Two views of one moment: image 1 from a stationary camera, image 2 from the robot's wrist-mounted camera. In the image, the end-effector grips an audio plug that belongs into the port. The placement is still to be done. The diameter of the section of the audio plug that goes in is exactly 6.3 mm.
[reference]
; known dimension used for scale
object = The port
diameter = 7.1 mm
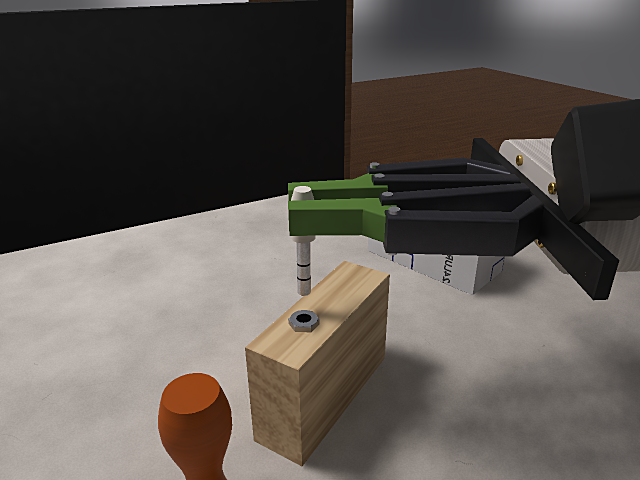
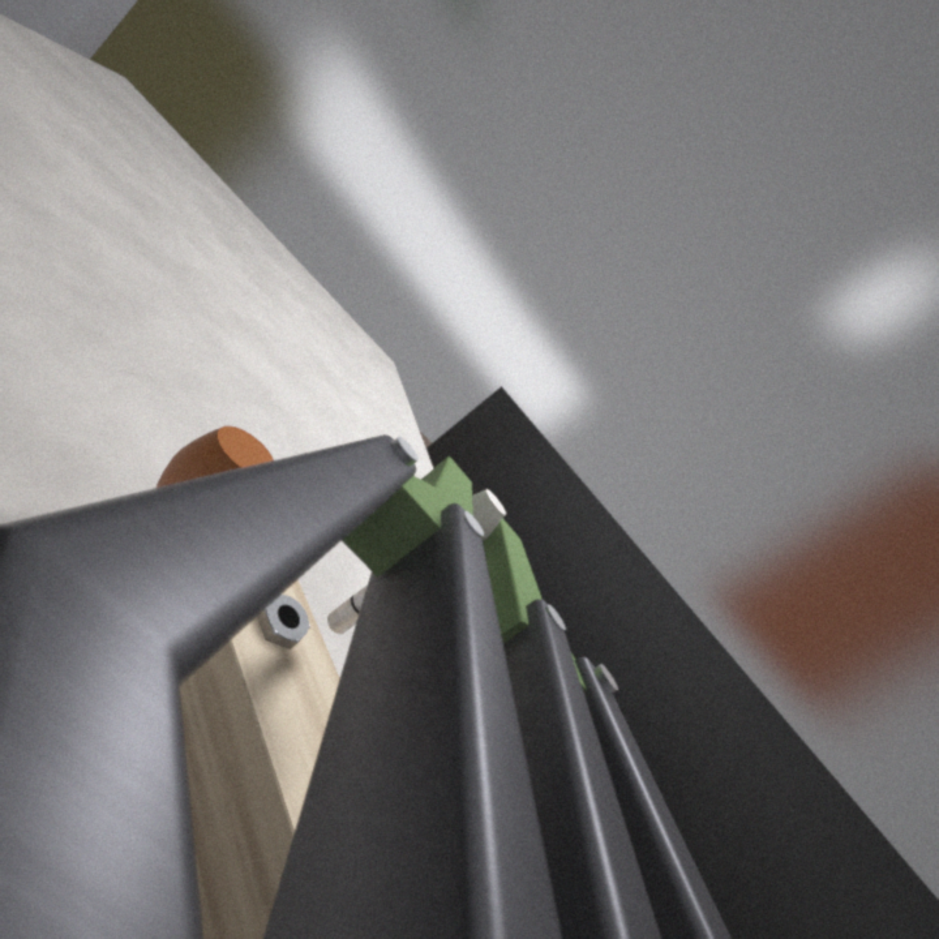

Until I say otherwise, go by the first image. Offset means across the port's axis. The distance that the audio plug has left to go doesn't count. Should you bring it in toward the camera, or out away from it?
In toward the camera

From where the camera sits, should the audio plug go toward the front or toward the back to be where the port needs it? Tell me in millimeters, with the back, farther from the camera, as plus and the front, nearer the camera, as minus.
-9.1 mm
